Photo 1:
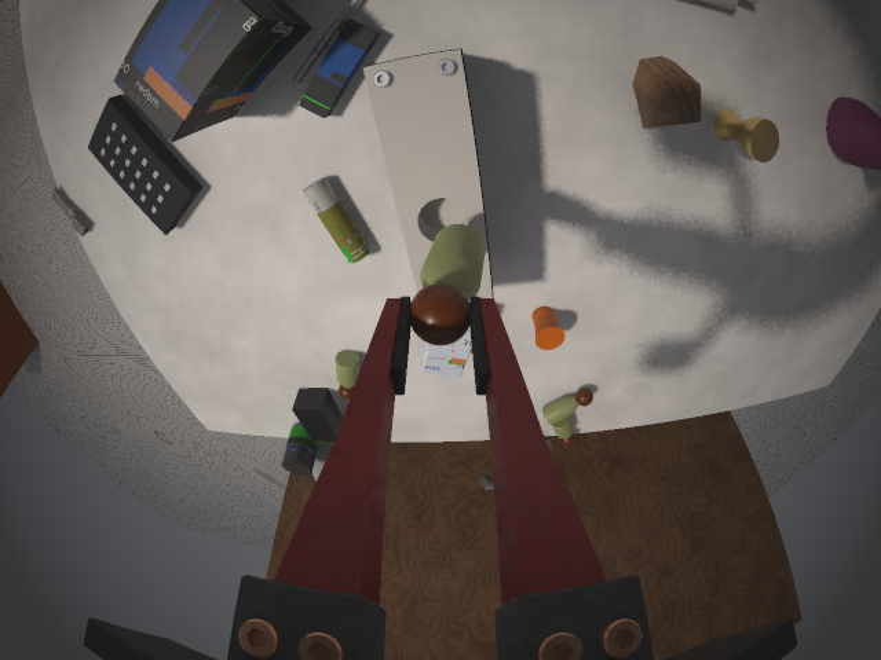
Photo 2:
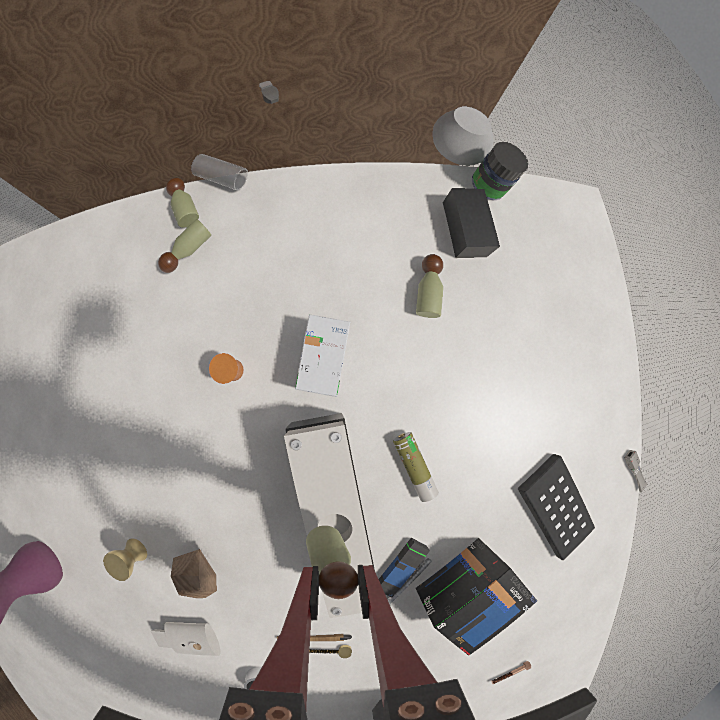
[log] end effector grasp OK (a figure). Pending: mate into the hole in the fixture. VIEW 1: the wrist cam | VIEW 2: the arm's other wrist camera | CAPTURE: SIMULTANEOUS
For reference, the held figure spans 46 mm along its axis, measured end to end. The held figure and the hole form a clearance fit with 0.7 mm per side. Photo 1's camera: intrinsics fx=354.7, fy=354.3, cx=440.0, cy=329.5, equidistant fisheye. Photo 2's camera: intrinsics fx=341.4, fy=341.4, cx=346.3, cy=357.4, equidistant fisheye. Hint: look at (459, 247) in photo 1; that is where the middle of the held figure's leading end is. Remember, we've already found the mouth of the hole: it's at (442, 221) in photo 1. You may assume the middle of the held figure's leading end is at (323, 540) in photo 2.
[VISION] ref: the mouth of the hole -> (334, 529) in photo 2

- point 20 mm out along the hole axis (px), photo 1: (442, 245)
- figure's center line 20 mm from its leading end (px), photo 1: (450, 277)
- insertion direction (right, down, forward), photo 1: [0.02, -0.67, 0.75]
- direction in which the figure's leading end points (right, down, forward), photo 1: [0.17, -0.64, 0.75]
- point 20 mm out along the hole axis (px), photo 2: (335, 545)
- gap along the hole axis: 17.6 mm
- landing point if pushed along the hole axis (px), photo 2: (323, 527)
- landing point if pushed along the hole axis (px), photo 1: (458, 225)
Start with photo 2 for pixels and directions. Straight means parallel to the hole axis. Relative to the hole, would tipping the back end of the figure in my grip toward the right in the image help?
No
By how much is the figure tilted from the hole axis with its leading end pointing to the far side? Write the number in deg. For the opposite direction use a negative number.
-1
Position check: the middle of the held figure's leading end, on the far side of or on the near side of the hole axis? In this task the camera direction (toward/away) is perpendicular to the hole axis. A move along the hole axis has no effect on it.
near side
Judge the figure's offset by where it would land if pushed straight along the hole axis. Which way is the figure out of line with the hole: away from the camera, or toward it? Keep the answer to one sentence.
It is out of line toward the camera.
